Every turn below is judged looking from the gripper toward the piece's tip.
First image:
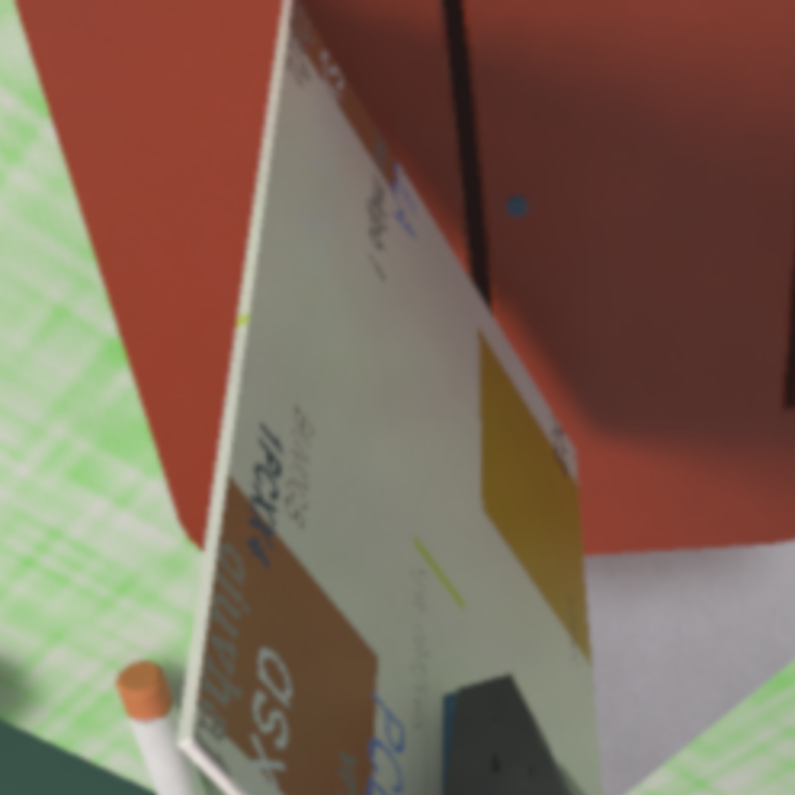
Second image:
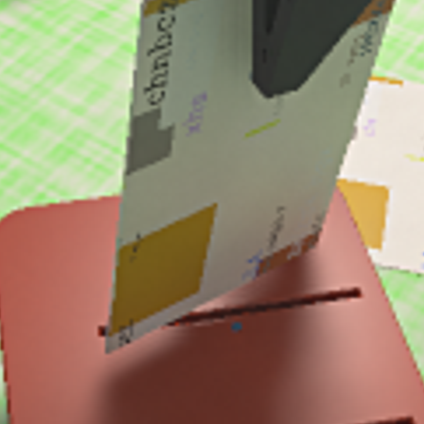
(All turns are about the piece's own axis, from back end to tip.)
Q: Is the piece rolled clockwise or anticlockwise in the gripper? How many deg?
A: anticlockwise, 7 degrees
